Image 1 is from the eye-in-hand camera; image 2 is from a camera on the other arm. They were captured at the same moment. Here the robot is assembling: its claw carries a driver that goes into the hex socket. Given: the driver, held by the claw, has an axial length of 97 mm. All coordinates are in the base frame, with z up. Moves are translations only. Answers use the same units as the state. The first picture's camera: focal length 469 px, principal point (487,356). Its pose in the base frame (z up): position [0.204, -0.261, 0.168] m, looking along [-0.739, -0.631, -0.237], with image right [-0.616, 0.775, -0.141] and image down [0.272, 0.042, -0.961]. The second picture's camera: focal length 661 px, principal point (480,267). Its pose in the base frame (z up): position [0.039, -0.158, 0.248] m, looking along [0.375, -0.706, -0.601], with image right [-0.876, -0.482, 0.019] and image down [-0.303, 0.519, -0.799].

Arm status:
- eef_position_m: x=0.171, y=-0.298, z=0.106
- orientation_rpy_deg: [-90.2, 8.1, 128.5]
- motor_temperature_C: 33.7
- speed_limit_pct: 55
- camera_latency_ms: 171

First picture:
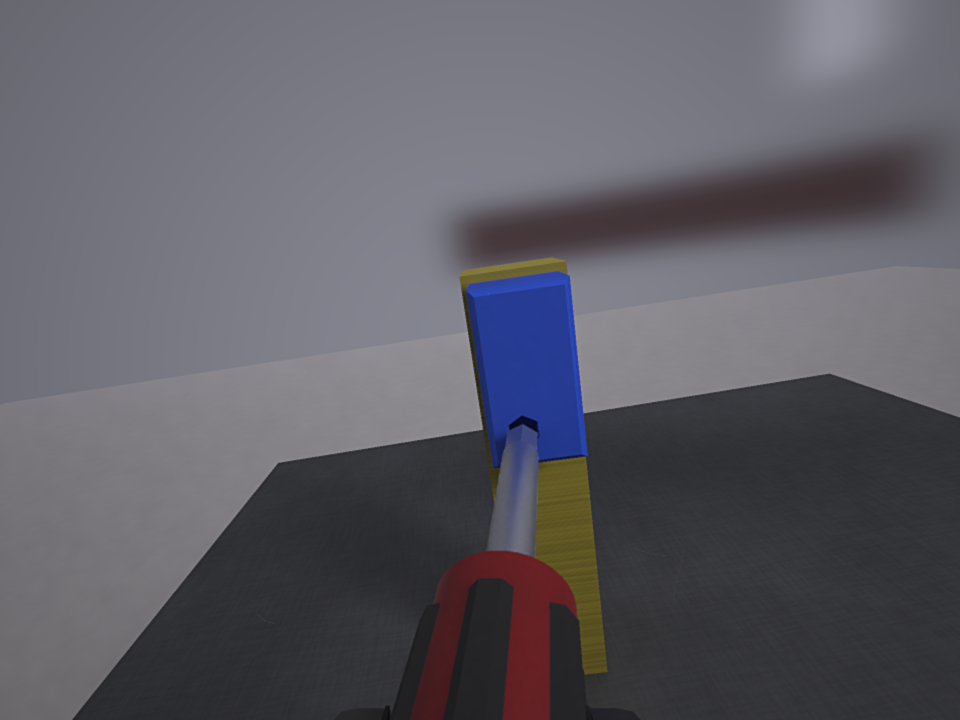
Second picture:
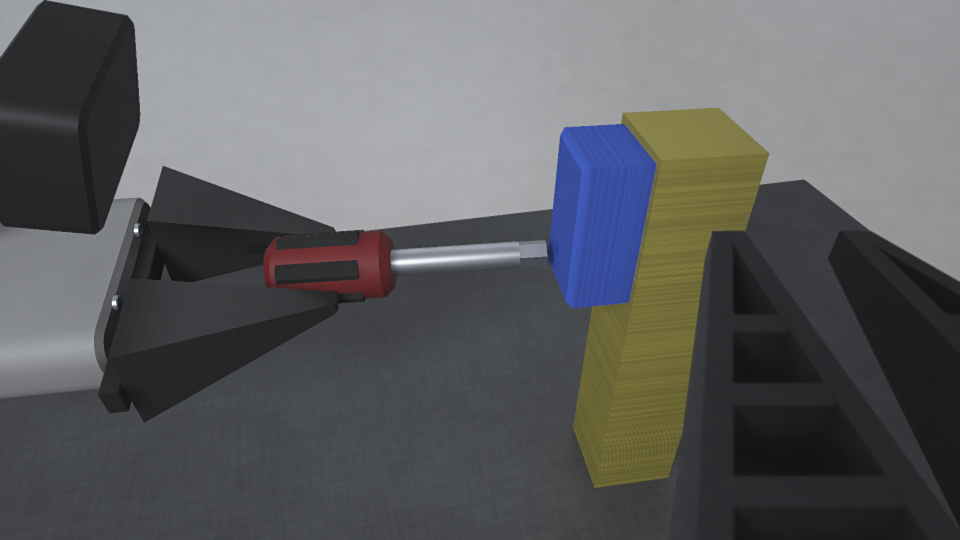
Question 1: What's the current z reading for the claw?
0.106 m
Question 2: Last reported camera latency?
171 ms
